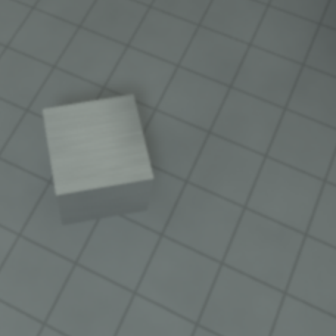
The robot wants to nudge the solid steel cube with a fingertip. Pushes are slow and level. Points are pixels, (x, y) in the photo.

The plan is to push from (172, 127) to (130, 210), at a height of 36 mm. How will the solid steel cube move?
It slides, and turns clockwise by about 25° (seen from above).
